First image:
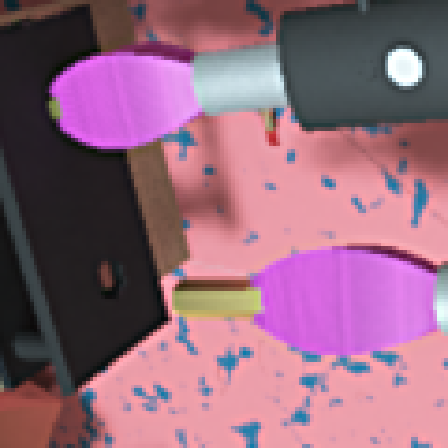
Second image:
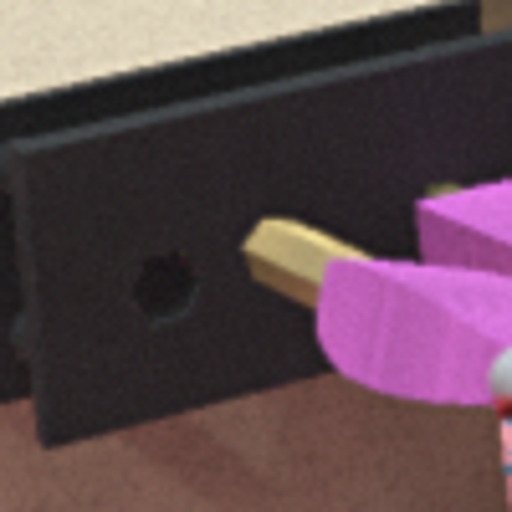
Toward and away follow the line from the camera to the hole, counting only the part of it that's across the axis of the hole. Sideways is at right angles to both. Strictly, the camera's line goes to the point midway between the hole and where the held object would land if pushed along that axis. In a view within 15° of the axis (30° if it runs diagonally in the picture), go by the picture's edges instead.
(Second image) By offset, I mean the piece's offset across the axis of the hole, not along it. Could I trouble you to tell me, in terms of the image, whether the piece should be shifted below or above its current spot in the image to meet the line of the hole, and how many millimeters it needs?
Below, 7 mm
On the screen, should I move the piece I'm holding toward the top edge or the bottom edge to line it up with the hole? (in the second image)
bottom
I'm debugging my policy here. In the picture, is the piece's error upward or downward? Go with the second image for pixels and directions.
Upward
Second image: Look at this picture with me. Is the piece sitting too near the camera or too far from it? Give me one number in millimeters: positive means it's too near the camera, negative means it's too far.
+4 mm
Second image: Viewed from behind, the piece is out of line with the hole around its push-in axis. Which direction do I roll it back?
Counterclockwise
